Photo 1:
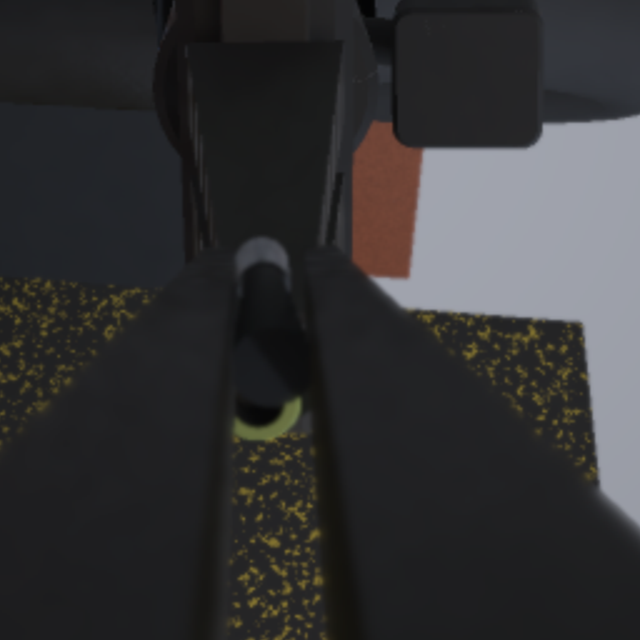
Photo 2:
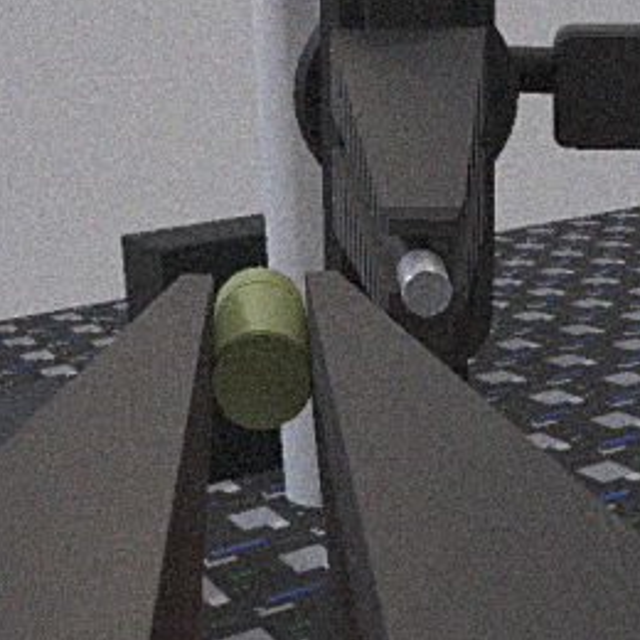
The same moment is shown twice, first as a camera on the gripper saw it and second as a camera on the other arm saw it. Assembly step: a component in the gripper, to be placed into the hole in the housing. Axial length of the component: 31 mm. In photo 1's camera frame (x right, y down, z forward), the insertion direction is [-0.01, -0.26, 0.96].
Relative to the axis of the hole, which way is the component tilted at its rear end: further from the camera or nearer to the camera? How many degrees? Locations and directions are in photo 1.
2 deg nearer
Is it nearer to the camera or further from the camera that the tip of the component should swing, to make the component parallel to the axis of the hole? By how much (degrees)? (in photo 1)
2 deg nearer
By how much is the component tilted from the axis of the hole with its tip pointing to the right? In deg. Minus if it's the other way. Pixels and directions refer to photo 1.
-2
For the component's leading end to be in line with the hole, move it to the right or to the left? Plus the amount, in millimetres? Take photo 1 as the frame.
0.4 mm left
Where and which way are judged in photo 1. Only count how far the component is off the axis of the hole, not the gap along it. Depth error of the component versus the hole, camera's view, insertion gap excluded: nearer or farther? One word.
nearer
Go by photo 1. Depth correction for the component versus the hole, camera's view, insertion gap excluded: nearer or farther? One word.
farther
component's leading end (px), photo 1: x=261, y=260
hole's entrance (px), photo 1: x=258, y=404
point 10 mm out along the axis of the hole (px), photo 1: x=257, y=443
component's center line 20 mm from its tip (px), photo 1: x=268, y=323
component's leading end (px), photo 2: x=427, y=293
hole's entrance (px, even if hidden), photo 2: x=259, y=309
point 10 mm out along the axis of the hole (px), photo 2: x=259, y=286
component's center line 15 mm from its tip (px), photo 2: x=416, y=257
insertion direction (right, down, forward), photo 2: [0.02, 0.16, -0.99]
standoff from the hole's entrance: 2.4 mm
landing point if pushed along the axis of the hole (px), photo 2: x=429, y=299
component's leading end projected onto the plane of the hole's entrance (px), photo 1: x=261, y=253
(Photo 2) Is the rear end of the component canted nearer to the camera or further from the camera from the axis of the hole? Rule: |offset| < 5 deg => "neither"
neither
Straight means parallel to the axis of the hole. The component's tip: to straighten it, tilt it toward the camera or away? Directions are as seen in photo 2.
Toward, by 2°.
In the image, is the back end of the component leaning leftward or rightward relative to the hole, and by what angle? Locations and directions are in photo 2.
Rightward, 2°
